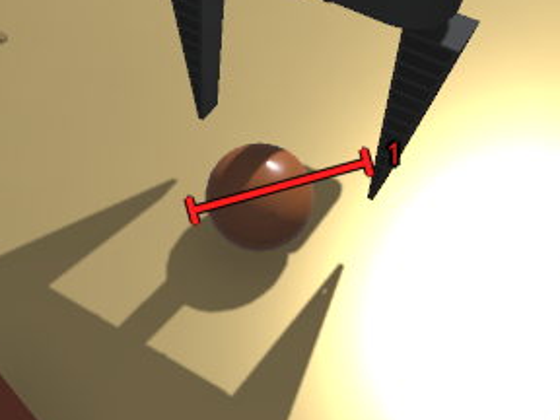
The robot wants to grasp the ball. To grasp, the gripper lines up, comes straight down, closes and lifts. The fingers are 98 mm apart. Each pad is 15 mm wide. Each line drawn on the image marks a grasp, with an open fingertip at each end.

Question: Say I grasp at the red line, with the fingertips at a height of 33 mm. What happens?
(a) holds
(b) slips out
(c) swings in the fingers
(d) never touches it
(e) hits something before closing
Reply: a
